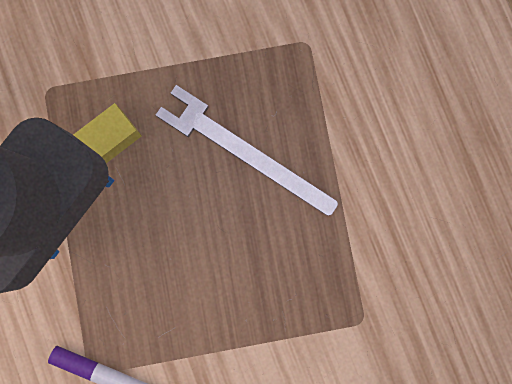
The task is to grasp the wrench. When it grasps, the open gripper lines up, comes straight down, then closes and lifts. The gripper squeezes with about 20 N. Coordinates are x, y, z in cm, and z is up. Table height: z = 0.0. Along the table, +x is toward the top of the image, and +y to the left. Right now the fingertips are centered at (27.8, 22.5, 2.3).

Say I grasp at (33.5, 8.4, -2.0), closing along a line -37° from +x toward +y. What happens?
A finger hits the table on the way in.
